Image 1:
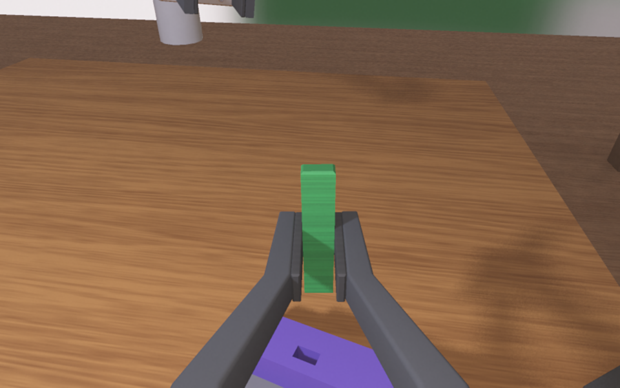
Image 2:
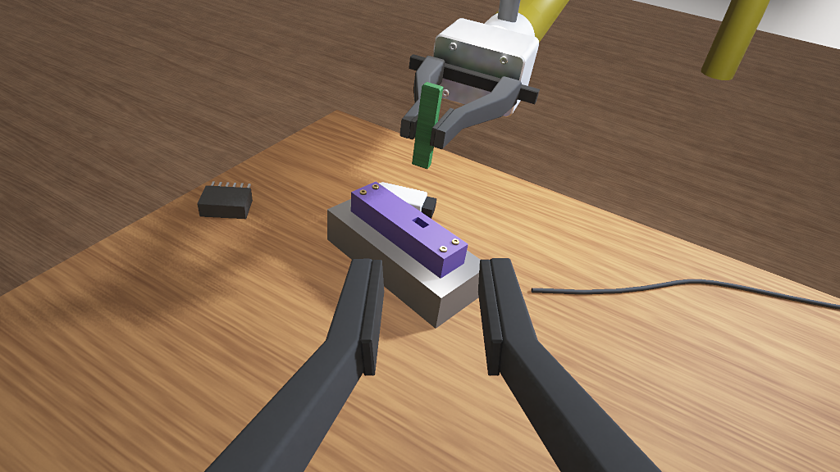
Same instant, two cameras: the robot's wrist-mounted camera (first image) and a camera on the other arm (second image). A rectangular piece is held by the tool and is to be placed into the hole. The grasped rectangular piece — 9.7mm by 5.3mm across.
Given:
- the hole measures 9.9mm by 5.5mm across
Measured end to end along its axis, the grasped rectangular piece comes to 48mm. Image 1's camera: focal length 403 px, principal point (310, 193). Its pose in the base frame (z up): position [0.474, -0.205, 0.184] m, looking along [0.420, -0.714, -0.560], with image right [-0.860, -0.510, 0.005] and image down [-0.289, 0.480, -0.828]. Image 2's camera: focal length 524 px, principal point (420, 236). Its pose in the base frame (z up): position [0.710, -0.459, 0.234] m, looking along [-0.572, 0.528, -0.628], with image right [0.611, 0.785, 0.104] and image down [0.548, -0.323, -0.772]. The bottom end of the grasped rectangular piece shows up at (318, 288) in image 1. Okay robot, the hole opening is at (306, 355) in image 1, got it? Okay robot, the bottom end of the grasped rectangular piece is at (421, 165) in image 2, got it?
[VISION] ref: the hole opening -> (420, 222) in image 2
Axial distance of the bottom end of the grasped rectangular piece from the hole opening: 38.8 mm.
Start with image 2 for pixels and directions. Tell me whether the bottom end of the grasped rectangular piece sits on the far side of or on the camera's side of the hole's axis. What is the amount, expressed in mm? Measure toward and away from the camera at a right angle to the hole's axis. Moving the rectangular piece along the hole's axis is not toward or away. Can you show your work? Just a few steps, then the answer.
Image 2: bottom at (421, 165), hole at (420, 222)
Image 1: bottom at (318, 288), hole at (306, 355)
Let g be the gap along the axis, d the offset away from image 2's camera, and s the offset to the right in image 2
s ≈ -3.8 mm
In image 2 it looks 31.9 mm out along the axis: 0.79 g + 0.61 d = 31.9
In image 1 it looks 21.3 mm out along the axis: 0.56 g - 0.79 d - 0.24 s = 21.3
Solving: g = 39.0 mm, d = 1.8 mm
Answer: far side, 1.8 mm
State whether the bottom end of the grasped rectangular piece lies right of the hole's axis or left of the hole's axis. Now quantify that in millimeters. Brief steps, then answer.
Bottom at (421, 165), hole at (420, 222)
Gap along the axis ≈ 38.8 mm
Pushed straight in, it lands at (414, 219)
Its miss has a component of 6.3 px left
Scale that way ≈ 1.65 px/mm
Offset = 6.3 / 1.65 = 3.8 mm
Answer: left, 3.8 mm
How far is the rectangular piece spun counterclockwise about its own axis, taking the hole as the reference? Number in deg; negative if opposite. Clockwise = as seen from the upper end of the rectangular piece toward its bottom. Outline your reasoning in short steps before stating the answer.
Across its bottom, its midline runs from (414, 163) to (428, 167)
Matched to the hole, that would run from (416, 162) to (426, 168)
So it's rolled about 23° counterclockwise
Answer: 23
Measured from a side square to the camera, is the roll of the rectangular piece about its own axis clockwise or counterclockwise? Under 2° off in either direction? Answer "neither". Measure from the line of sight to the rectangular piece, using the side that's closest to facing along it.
clockwise
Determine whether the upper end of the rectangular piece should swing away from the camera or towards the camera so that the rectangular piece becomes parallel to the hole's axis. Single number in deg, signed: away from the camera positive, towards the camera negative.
1
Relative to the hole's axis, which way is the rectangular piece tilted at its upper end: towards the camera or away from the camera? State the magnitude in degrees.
towards, 1°
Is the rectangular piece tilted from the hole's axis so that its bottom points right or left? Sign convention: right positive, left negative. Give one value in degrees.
-1
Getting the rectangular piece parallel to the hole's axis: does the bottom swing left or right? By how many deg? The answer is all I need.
right, 1°
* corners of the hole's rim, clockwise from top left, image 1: (298, 345), (320, 354), (315, 365), (292, 356)
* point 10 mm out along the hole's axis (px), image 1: (306, 339)
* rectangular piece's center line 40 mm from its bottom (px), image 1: (318, 190)
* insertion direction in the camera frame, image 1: [-0.01, 0.83, 0.56]
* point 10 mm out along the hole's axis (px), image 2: (422, 209)
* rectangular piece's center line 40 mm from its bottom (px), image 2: (430, 99)
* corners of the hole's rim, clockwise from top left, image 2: (411, 220), (418, 216), (429, 224), (423, 228)
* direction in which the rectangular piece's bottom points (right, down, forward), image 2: [-0.12, 0.76, 0.64]
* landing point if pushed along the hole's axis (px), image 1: (317, 356)
